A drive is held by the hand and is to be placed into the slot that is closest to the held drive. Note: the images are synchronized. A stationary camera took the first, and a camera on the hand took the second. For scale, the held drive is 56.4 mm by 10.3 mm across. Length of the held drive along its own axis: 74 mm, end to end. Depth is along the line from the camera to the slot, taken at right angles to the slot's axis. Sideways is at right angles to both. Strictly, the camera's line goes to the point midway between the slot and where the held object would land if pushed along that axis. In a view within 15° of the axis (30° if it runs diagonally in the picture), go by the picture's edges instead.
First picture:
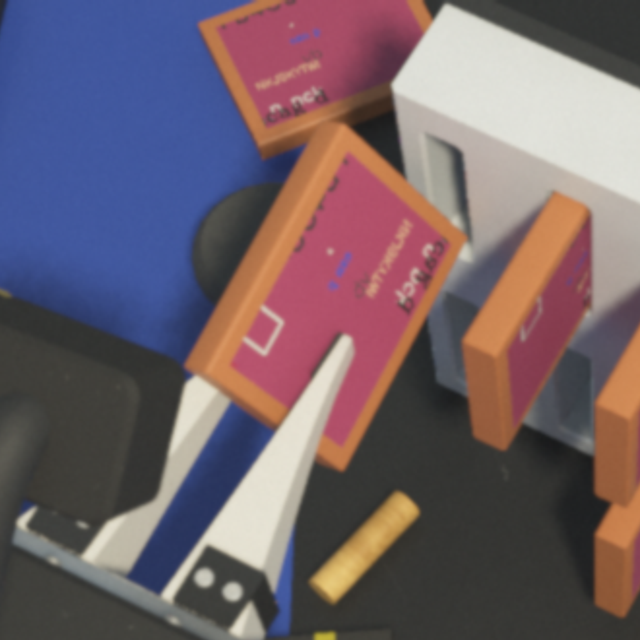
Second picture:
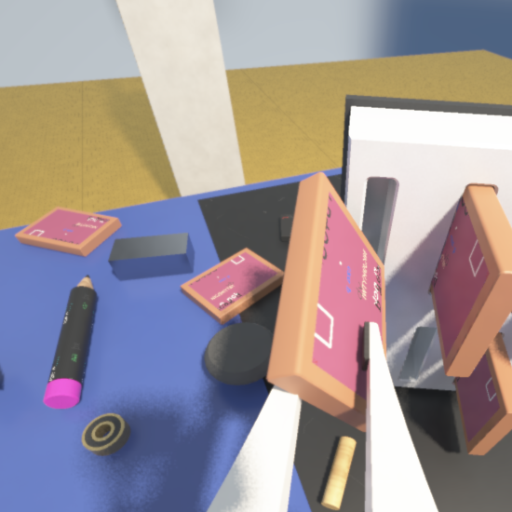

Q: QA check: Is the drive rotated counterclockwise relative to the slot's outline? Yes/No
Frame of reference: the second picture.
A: Yes
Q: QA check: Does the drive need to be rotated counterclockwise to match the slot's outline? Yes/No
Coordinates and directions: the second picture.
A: No
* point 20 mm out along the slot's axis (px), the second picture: (373, 272)
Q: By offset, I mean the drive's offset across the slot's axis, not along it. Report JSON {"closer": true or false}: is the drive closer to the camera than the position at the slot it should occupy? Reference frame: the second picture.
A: {"closer": true}
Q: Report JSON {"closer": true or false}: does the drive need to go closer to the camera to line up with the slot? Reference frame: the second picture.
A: {"closer": false}
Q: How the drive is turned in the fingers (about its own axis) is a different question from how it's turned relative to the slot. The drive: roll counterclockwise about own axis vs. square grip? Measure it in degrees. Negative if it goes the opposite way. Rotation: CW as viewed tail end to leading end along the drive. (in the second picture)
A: 31
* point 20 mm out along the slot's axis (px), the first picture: (412, 256)
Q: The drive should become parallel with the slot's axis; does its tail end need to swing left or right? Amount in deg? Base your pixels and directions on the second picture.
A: 0°
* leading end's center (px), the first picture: (397, 180)
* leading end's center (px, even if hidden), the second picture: (347, 230)
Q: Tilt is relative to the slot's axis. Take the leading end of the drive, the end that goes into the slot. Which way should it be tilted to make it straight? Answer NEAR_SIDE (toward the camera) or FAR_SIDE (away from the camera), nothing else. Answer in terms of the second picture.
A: FAR_SIDE
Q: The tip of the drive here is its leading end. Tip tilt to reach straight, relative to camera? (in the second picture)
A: 10° away from the camera.
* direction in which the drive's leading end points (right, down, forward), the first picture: [0.44, -0.88, 0.19]
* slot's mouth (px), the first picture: (448, 200)
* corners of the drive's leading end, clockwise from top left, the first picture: (321, 119), (344, 123), (468, 237), (445, 232)
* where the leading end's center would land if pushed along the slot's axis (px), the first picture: (407, 163)
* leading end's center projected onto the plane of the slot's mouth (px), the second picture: (348, 222)
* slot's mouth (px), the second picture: (373, 242)
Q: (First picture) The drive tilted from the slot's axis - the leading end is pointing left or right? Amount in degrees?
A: left, 4°
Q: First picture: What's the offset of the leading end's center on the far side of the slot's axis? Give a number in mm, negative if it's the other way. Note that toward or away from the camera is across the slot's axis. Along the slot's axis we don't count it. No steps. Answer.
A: -5
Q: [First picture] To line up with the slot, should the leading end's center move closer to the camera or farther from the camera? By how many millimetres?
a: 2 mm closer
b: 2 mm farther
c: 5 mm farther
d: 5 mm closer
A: c
